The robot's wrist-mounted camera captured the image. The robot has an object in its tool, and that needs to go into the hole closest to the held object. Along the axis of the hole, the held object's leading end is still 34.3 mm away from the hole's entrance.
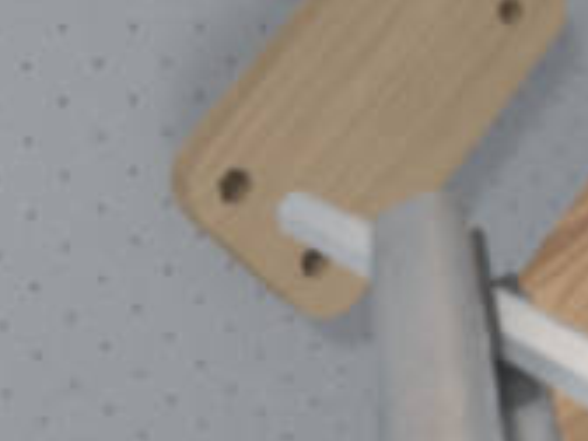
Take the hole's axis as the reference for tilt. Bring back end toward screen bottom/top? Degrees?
Toward screen top, 6°
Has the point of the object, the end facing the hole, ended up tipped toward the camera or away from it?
Toward the camera
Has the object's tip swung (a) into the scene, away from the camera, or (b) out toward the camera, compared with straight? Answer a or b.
b
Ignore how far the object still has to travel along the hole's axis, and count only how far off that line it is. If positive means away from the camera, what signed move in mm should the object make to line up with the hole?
+5.3 mm
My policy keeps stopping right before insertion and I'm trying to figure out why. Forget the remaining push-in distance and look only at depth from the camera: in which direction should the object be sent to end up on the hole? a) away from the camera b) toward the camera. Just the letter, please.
a
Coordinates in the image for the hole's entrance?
[235, 186]
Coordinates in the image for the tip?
[294, 211]
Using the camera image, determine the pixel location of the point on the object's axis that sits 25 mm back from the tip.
[383, 258]
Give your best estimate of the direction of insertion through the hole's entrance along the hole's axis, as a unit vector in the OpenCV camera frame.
[-0.50, -0.27, 0.82]
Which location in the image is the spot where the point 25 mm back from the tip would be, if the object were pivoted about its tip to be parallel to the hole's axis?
[376, 238]
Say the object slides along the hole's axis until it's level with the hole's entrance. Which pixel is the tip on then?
[211, 183]
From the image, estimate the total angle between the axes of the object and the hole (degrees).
8
